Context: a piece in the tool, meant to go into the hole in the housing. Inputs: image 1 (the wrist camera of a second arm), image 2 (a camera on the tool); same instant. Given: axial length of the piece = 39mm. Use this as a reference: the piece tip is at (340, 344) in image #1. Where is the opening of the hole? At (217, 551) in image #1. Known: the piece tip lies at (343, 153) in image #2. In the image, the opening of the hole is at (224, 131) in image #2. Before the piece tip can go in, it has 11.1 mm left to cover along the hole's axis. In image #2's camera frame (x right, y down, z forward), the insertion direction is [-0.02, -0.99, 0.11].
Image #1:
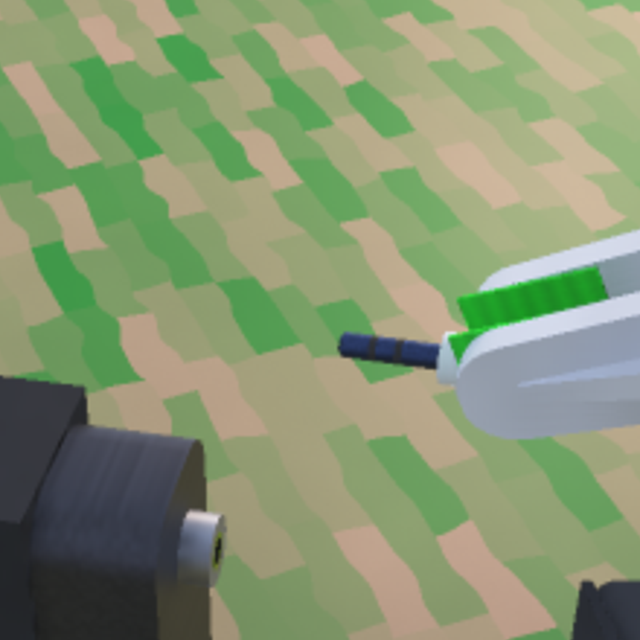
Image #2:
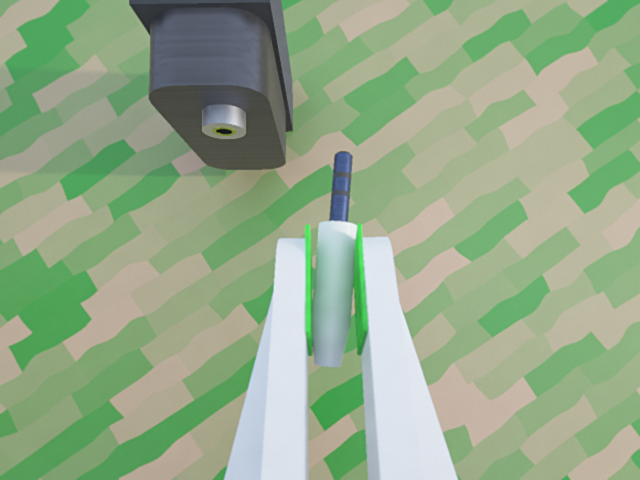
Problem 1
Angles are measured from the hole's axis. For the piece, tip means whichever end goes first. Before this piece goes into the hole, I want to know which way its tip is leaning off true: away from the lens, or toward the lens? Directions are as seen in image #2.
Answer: Away from the lens
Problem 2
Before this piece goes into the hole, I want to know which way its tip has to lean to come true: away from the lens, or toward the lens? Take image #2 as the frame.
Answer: Toward the lens
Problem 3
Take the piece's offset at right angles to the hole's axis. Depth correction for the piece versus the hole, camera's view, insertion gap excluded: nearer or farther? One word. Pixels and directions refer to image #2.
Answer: farther
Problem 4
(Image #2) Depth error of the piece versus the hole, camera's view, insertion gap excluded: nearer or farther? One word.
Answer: nearer
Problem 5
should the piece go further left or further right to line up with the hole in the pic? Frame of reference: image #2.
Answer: further left
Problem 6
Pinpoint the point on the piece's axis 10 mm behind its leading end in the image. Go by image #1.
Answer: (413, 353)
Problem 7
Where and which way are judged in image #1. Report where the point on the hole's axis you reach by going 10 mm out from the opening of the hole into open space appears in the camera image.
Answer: (292, 562)
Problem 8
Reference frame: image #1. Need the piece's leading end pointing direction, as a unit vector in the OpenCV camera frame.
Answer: [-0.92, -0.16, 0.36]
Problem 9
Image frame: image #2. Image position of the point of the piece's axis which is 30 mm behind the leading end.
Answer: (331, 313)
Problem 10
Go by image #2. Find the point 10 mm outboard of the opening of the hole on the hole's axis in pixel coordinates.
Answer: (223, 173)
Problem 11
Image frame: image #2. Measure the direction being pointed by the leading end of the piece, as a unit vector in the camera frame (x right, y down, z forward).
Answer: [0.08, -0.98, 0.16]
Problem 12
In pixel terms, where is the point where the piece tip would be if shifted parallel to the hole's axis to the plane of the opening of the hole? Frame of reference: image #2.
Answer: (342, 97)
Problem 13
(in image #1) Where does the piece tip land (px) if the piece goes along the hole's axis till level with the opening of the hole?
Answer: (259, 334)
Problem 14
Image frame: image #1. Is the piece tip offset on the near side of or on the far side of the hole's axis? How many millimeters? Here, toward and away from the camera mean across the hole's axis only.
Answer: Far side, 9.7 mm
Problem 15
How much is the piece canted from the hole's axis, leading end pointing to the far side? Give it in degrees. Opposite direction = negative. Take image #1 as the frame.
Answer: 6
